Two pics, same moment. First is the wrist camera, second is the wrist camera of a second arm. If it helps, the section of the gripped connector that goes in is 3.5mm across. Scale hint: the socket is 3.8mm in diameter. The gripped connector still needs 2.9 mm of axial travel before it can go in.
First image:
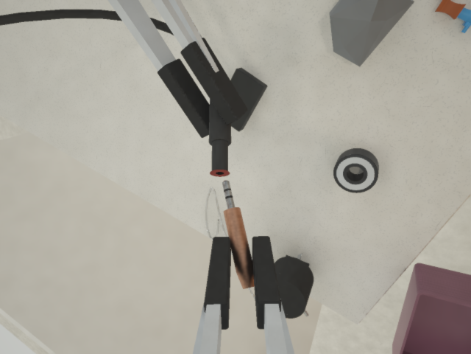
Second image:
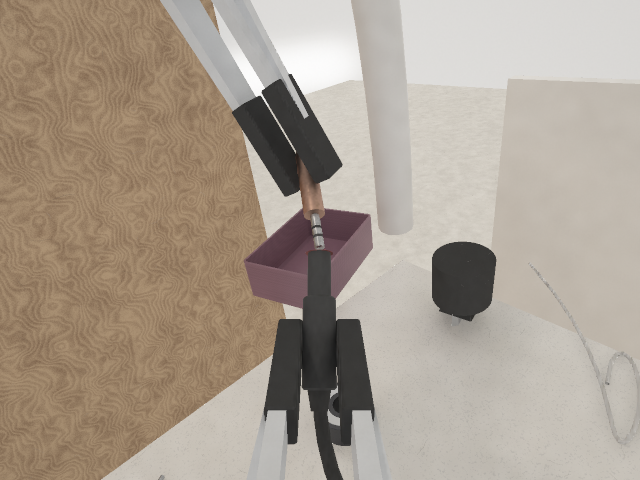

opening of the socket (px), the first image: x=219, y=173
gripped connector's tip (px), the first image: x=225, y=181
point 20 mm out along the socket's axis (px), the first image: x=219, y=216
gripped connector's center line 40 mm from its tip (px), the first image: x=244, y=269
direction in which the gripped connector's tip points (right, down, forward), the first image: [-0.21, -0.92, 0.33]
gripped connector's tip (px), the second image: x=319, y=248
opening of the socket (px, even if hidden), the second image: x=319, y=253
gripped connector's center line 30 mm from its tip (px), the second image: x=308, y=179
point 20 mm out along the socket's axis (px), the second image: x=319, y=199
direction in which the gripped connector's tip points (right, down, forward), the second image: [0.14, 0.88, -0.45]
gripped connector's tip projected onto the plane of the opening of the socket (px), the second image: x=319, y=256
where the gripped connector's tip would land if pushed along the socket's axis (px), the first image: x=225, y=175

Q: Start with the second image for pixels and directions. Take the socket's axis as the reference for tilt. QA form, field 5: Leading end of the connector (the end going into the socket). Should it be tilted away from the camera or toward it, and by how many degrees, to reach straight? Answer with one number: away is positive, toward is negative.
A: 9°

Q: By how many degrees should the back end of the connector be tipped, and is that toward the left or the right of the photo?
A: 8°, toward the right.

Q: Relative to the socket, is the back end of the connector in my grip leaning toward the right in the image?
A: No

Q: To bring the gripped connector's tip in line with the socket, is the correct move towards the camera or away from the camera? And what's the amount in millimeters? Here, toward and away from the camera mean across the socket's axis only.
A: towards, 4 mm

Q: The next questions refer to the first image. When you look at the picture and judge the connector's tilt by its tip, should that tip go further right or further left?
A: The tip should go further right.

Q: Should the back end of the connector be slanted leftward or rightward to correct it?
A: It should be slanted leftward.
